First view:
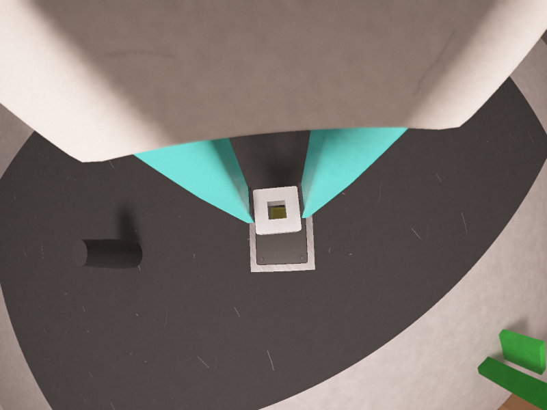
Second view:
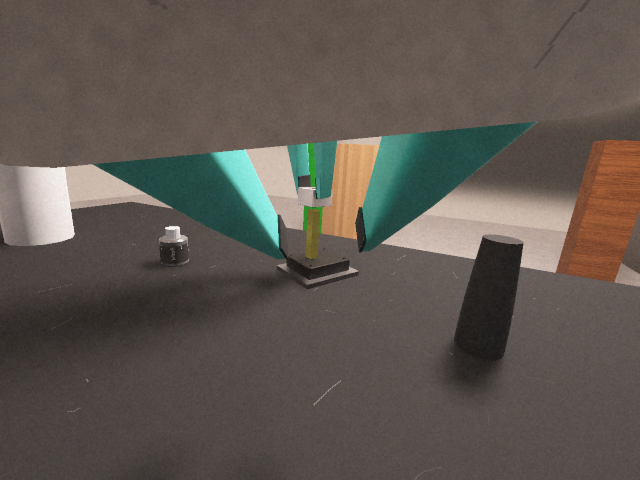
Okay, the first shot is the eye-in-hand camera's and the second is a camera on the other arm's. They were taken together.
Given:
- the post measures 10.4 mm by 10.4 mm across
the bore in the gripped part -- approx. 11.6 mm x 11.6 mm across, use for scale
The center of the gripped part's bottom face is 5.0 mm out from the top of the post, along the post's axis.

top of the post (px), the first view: [278, 214]
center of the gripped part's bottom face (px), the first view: [277, 213]
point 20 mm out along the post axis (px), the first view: [276, 209]
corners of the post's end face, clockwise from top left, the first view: [272, 209], [282, 209], [283, 218], [273, 219]
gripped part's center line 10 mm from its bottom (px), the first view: [277, 211]
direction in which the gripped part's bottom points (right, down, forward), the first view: [0.03, 0.15, 0.99]
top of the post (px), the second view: [313, 209]
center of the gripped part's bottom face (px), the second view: [314, 205]
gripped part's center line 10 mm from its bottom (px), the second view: [314, 196]
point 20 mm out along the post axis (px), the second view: [314, 192]
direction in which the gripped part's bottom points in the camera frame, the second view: [-0.05, 0.97, 0.22]
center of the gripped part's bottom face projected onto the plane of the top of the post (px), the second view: [314, 209]
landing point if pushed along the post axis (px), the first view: [277, 214]
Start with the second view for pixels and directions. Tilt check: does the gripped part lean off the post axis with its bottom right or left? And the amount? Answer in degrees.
0°
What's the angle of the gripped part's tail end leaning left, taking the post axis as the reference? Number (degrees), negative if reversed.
0
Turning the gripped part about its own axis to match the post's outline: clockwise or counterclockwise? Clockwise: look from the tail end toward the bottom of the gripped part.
clockwise
